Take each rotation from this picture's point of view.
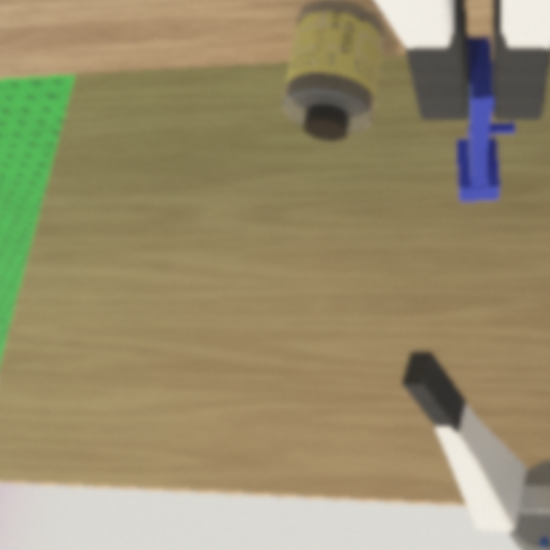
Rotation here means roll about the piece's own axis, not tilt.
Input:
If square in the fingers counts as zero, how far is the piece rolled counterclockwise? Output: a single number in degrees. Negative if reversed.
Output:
4.0
